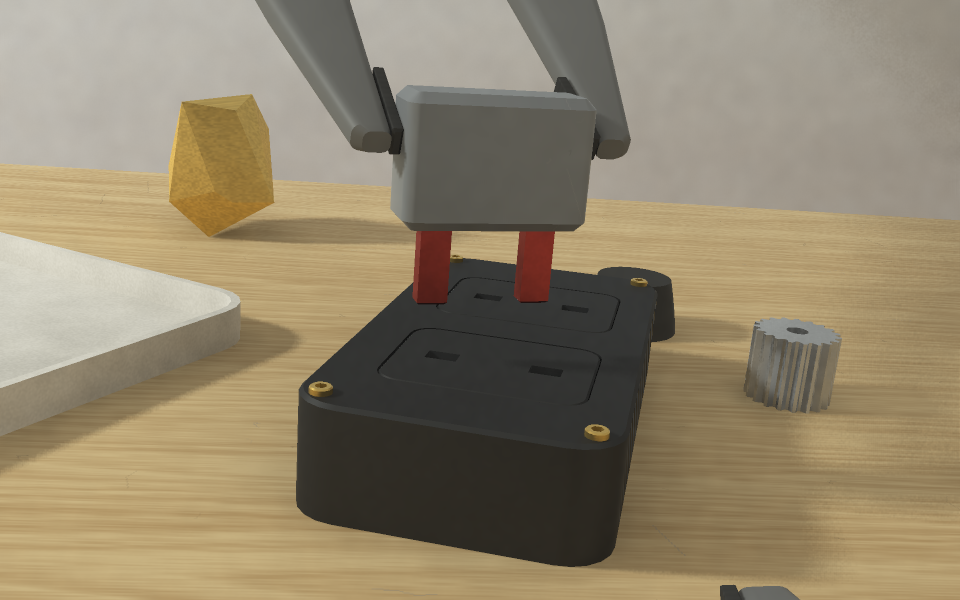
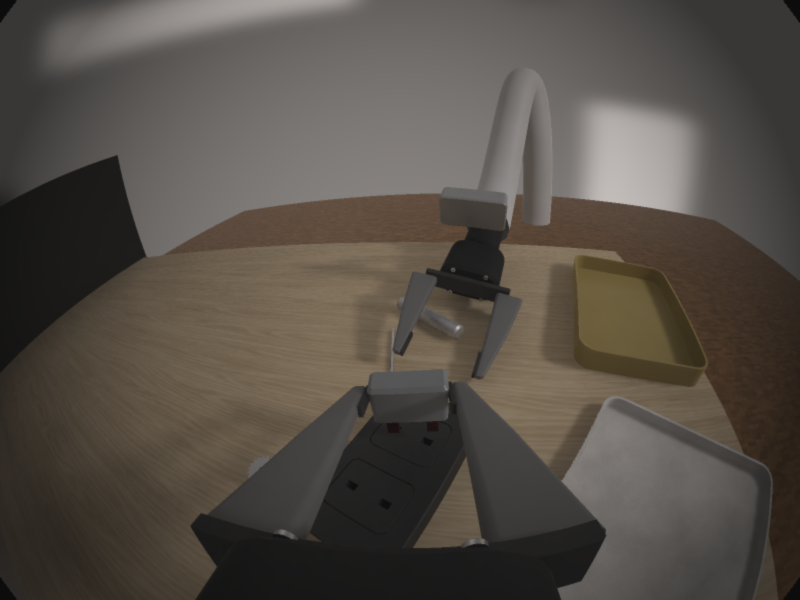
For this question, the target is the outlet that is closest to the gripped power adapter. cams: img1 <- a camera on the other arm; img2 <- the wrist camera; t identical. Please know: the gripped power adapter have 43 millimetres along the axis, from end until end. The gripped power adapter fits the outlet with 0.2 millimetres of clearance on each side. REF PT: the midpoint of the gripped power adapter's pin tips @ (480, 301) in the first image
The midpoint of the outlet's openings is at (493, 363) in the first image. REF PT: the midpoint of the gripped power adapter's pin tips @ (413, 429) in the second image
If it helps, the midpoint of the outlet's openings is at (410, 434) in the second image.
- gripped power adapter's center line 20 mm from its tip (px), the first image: (488, 207)
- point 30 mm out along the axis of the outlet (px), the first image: (505, 222)
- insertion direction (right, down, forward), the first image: [-0.08, 0.95, 0.29]
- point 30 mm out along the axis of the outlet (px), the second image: (406, 404)
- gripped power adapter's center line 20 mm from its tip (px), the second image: (410, 408)
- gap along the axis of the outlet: 12.1 mm
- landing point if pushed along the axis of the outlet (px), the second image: (414, 440)
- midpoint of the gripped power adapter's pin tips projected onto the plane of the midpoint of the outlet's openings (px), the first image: (476, 356)
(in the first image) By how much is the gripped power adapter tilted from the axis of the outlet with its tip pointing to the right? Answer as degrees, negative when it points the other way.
0
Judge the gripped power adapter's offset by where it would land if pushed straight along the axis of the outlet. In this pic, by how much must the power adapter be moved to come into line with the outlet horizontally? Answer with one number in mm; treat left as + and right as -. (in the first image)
-3.7 mm
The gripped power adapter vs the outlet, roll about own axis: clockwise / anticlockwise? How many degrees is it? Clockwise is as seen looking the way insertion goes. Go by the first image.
29° anticlockwise
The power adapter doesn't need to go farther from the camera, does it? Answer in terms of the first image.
No, it doesn't.
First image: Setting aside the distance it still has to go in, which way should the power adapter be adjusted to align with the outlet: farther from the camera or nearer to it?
Nearer
